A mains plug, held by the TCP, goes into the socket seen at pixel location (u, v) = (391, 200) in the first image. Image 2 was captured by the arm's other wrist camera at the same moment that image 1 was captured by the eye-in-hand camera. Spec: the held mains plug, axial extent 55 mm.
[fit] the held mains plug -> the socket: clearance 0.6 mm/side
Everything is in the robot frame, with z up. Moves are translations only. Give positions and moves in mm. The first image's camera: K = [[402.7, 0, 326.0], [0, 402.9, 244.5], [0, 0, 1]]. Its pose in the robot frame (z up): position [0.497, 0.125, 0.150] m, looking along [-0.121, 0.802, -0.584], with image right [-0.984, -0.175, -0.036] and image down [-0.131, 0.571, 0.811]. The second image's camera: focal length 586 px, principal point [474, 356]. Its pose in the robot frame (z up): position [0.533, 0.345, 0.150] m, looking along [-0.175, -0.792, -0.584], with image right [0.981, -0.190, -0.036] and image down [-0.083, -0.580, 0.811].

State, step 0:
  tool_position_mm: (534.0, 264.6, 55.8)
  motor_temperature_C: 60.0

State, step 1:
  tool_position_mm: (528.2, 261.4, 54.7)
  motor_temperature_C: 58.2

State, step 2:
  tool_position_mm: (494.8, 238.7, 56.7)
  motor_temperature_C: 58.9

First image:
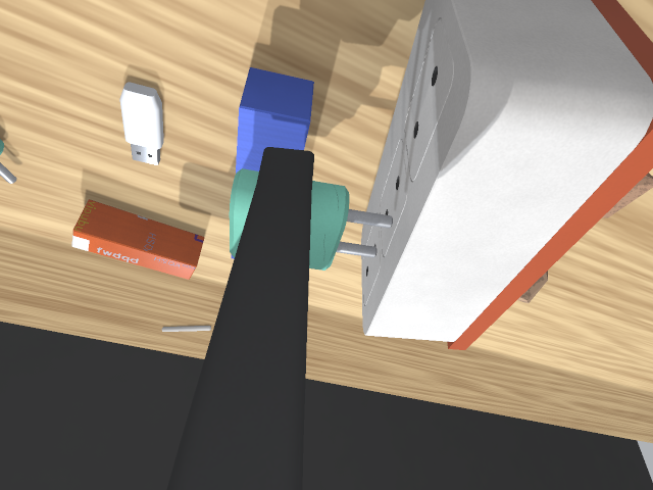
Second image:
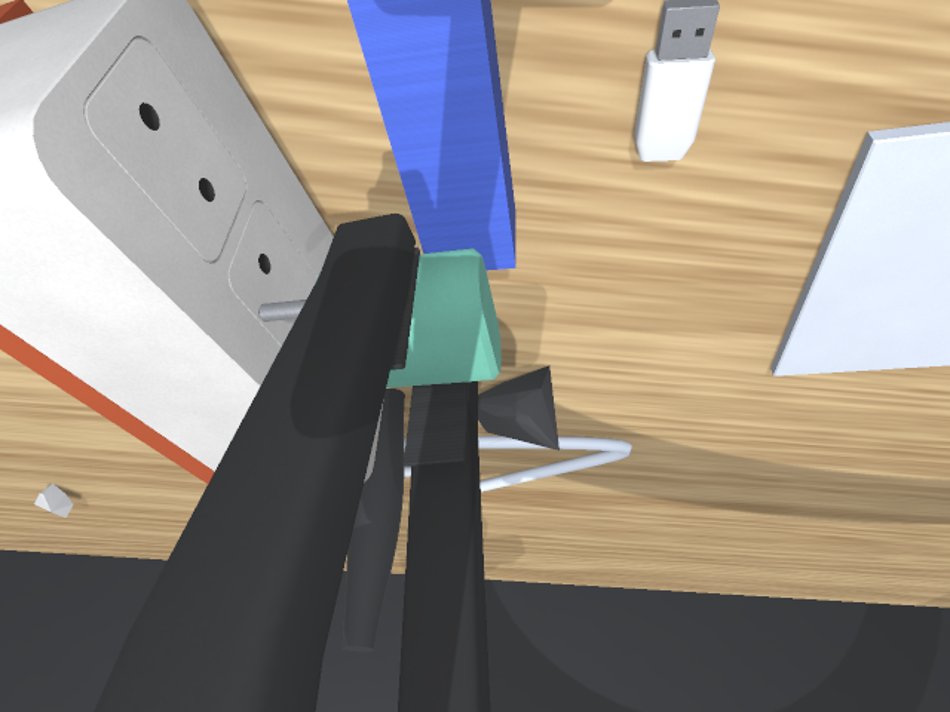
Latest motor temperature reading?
58.9 C

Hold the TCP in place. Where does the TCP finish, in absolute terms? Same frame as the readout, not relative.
(494.8, 238.7, 56.7)
